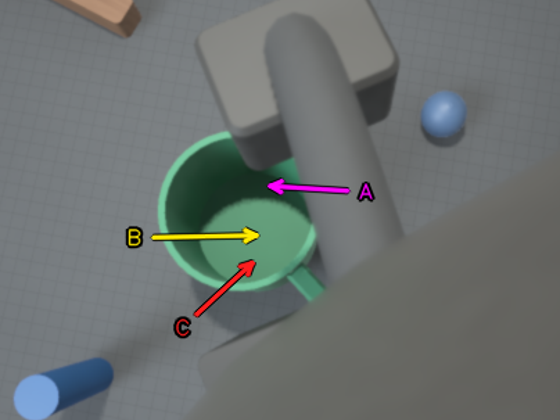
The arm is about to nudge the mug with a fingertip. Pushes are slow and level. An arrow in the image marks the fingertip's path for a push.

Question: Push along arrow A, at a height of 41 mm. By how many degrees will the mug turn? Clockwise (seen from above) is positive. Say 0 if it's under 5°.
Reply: -21
